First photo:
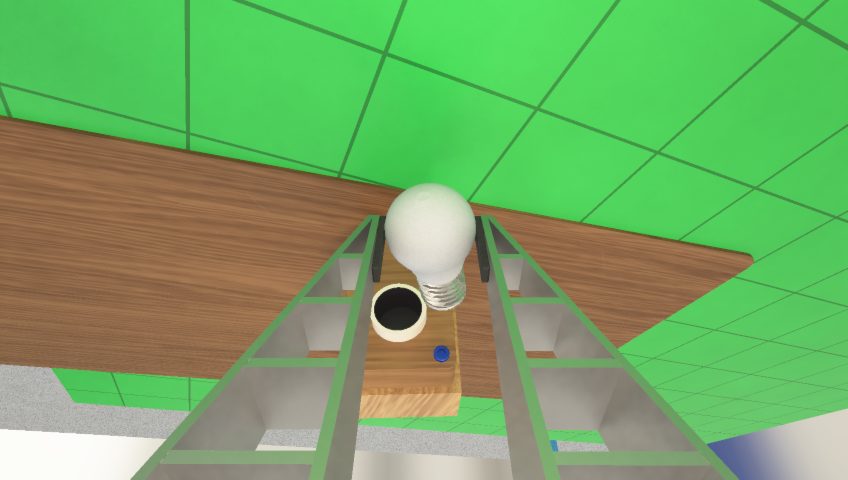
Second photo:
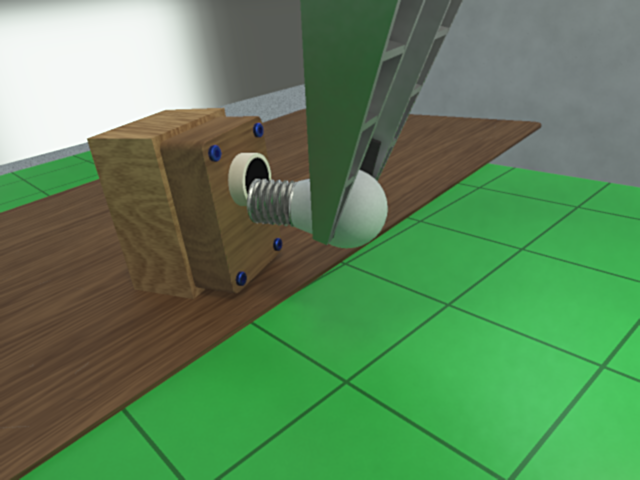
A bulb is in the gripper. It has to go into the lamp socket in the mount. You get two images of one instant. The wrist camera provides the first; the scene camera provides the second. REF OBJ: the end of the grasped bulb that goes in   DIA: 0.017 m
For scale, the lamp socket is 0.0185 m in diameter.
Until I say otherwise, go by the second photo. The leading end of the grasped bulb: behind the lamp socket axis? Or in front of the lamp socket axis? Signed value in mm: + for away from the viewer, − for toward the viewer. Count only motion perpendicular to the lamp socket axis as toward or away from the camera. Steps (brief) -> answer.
The second photo: leading end at x=255, y=200, lamp socket at x=257, y=180
The first photo: leading end at x=443, y=292, lamp socket at x=398, y=308
Let g be the gap along the axis, d the offset away from the second photo's camera, and s the offset downward in the second photo
s ≈ 8.0 mm
In the second photo it looks -0.7 mm out along the axis: 0.85 g + 0.53 d - 0.01 s = -0.7
In the first photo it looks 17.4 mm across the axis (right is positive): -0.87 d + 0.48 s = 17.4
Solving: g = 9.0 mm, d = -15.6 mm
So: -15.6
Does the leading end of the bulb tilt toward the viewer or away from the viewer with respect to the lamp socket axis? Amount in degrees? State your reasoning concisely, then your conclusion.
Leading end at x=255, y=200
30 mm back along its center line: x=333, y=207
If it were straight, that would be at x=328, y=205
The difference has a component of 5.8 px away from the viewer
At about 1.14 px/mm, that's 5.8 / 1.14 = 5.1 mm
Its tail end leans asin(5.1 / 30) = 10° that way, so its leading end points toward the viewer
So: toward, 10°
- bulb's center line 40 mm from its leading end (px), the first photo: x=427, y=218
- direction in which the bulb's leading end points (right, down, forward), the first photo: [0.15, 0.65, 0.75]
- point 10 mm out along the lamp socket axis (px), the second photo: x=279, y=181
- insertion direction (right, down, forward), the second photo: [-0.90, -0.08, 0.43]
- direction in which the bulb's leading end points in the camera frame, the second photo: [-0.96, -0.10, 0.27]
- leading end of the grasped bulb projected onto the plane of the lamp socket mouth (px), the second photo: x=235, y=199
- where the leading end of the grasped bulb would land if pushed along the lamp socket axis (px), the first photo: x=443, y=303
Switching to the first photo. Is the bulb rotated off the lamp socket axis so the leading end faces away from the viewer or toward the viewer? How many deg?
toward, 5°
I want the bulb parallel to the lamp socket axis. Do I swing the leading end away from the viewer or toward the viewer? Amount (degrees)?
away, 5°
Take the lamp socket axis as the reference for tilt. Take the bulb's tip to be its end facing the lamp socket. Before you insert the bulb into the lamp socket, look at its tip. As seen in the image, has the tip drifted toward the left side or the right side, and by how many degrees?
The right side, 8 degrees
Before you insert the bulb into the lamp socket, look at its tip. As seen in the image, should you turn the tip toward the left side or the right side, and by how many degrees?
The left side, 8 degrees
